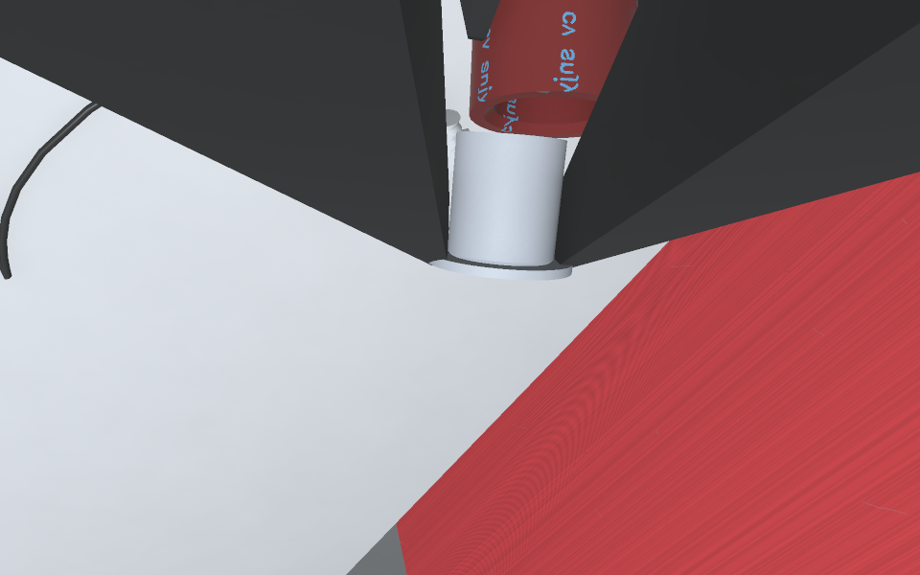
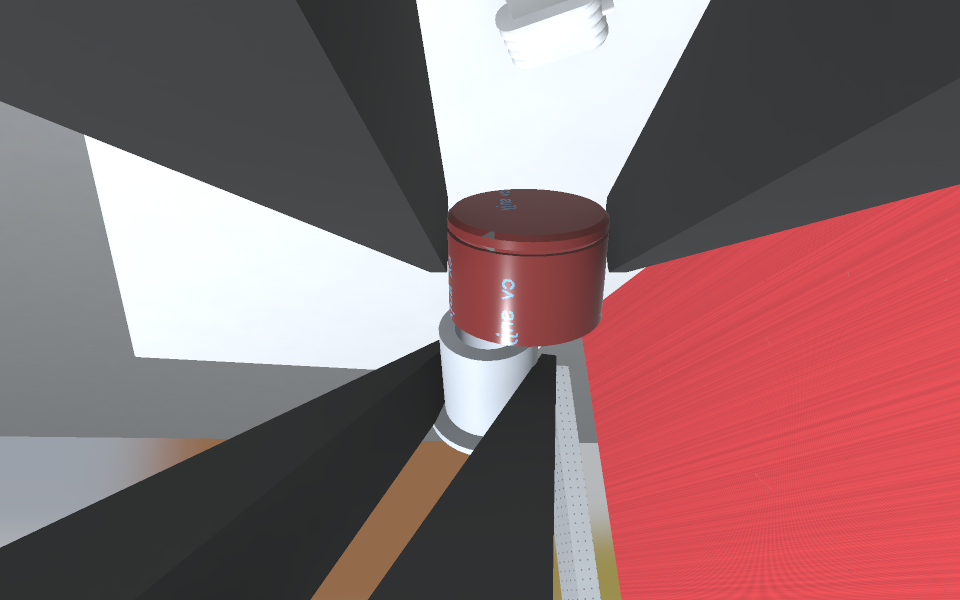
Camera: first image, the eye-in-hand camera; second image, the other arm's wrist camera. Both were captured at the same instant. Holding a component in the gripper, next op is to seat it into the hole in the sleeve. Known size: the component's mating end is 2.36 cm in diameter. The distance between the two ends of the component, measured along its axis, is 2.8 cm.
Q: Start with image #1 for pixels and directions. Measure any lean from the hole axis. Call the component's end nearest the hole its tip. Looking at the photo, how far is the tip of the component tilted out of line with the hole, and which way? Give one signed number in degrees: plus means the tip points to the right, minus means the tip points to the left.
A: 3.4°
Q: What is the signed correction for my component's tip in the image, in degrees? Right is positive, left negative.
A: -3.4°
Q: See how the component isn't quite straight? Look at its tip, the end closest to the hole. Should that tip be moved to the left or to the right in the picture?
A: Left
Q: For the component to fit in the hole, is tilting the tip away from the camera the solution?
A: Yes
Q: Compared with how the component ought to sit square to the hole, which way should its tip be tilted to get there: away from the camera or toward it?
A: Away from the camera
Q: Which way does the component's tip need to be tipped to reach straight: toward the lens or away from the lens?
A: Away from the lens, by 11.6°.
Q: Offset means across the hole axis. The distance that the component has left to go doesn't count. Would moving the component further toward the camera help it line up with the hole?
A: No
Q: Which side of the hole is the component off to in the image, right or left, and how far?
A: Left, 8.0 mm
